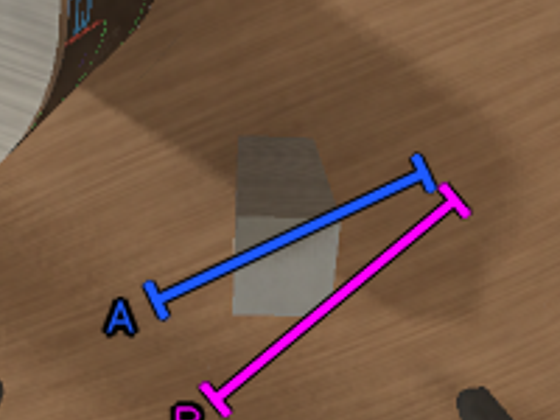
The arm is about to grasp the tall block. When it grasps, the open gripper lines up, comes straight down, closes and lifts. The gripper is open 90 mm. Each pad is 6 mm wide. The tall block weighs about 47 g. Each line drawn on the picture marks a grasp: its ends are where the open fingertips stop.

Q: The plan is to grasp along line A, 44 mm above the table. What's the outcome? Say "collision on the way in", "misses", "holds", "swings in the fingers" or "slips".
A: holds
